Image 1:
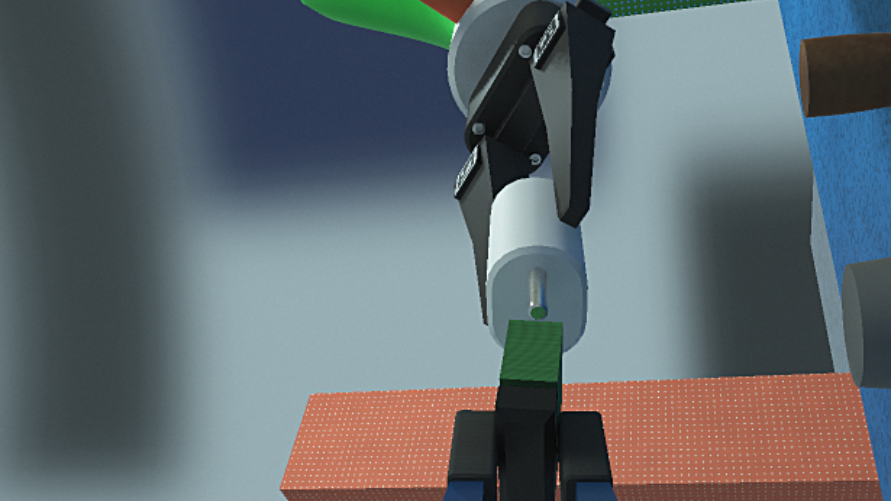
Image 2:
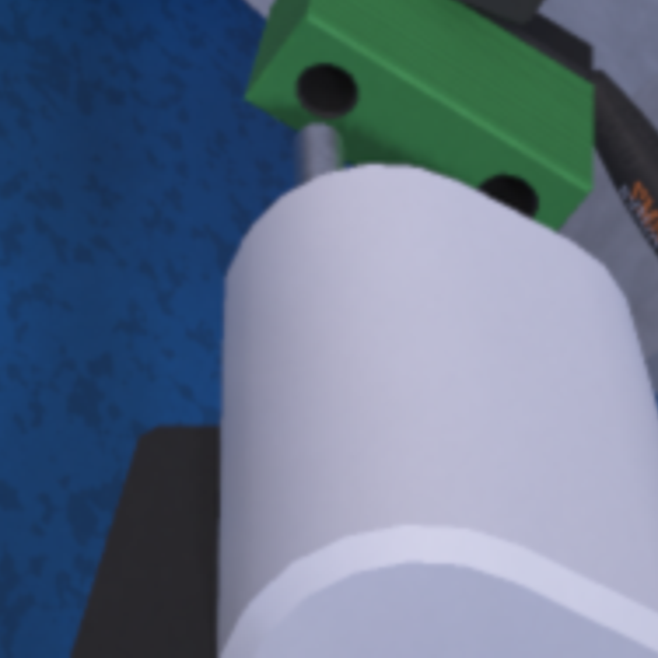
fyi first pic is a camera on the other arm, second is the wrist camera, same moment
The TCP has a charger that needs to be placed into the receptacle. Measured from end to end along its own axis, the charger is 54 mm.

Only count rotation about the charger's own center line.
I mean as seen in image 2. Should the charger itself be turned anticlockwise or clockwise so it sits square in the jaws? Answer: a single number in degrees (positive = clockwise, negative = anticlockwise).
-31
